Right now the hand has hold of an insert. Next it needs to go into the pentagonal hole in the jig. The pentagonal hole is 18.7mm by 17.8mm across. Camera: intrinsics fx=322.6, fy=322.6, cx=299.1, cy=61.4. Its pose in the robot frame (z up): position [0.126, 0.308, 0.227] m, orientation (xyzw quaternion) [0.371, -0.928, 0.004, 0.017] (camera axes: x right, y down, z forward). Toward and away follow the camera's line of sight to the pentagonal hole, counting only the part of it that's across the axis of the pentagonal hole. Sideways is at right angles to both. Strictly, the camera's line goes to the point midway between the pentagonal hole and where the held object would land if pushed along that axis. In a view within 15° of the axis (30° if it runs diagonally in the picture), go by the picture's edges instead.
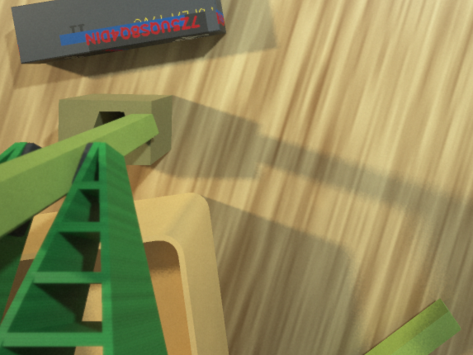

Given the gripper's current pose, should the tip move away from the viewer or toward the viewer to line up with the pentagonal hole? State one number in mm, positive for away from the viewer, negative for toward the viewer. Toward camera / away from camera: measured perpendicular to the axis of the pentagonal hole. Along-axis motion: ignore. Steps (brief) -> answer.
Tip at (141, 128), pentagonal hole at (111, 128)
Gap along the axis ≈ 1.8 mm
Pushed straight in, it lands at (143, 127)
Its miss has a component of 29.8 px toward the viewer
Scale that way ≈ 2.11 px/mm
Offset = 29.8 / 2.11 = 14.1 mm
=> +14.1

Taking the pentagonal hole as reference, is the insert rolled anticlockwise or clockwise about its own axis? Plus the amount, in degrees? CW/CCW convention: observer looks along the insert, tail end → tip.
anticlockwise, 1 degree

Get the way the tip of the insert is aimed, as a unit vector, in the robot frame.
[0.04, 0.04, -1.00]

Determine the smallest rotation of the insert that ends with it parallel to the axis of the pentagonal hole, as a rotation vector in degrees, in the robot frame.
[-2, 2, 0]

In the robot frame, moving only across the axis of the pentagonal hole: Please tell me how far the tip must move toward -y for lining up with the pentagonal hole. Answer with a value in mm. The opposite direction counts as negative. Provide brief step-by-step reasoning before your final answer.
Move toward the bottom of the picture ≈ -5.7 mm, along [-0.92, 0.40, 0.00]
Move away from the viewer ≈ 14.2 mm, along [0.40, 0.92, 0.00]
y: -5.7 × 0.4 + 14.2 × 0.92 = 10.8 mm
=> -10.8

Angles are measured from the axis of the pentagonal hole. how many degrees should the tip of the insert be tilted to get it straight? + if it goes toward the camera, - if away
+3°

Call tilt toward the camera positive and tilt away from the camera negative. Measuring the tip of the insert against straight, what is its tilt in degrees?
-3°

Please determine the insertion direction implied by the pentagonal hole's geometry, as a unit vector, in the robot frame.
[0.00, 0.00, -1.00]

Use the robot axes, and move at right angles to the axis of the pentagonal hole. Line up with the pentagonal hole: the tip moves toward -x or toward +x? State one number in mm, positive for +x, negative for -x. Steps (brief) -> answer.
Move toward the bottom of the picture ≈ -5.7 mm, along [-0.92, 0.40, 0.00]
Move away from the viewer ≈ 14.2 mm, along [0.40, 0.92, 0.00]
x: -5.7 × -0.92 + 14.2 × 0.4 = 10.9 mm
=> +10.9
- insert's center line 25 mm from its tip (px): (116, 141)
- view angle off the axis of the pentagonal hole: 30 degrees
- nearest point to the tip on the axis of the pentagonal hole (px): (109, 128)
